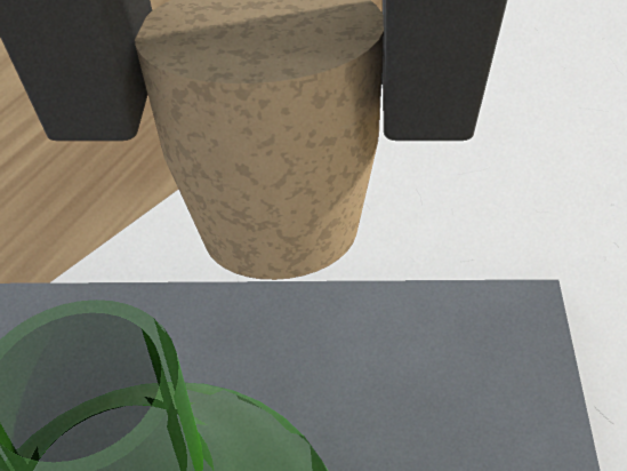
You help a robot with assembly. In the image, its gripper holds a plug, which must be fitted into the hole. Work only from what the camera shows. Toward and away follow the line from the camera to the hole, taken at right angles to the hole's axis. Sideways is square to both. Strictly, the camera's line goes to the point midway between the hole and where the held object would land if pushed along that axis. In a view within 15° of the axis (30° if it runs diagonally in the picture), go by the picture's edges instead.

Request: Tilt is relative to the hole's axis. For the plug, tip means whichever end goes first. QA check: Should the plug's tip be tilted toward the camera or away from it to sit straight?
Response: The tip should be tilted 10° away from the camera.
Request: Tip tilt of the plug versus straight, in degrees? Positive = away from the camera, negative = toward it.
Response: -10°
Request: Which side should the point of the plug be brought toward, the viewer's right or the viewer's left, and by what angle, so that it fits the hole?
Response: The viewer's right, 2°
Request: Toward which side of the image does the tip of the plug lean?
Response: Left
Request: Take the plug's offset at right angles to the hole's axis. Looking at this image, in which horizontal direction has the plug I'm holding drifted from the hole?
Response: To the right.
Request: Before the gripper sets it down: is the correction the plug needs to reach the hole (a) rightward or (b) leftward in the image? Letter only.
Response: b
